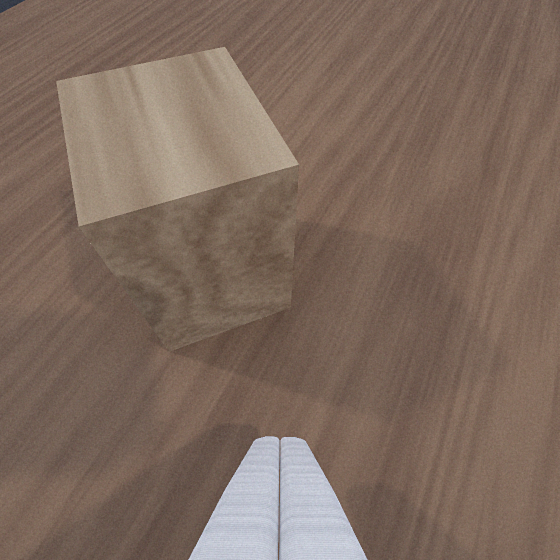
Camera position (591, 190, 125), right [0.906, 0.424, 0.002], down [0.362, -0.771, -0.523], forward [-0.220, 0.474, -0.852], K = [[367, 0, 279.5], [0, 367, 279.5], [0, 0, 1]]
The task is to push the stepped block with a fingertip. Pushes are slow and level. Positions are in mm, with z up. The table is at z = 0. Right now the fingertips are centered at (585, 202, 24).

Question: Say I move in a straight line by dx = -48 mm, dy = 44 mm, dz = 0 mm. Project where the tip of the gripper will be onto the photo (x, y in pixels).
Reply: (206, 249)

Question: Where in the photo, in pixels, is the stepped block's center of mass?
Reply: (188, 201)

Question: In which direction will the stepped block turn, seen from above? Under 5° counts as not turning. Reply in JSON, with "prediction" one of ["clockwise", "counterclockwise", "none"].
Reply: {"prediction": "none"}

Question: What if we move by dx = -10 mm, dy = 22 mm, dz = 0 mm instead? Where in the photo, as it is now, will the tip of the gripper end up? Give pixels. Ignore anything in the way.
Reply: (282, 352)

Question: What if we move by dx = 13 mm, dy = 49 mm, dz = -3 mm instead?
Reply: (382, 309)

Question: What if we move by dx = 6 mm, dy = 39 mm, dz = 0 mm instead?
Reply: (354, 325)
